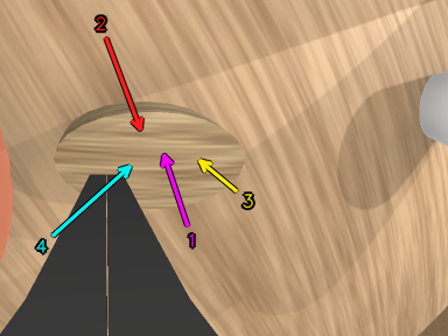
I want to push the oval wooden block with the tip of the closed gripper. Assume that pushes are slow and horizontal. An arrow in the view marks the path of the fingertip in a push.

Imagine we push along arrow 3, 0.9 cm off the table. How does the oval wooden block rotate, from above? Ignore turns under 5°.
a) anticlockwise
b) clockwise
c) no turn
a
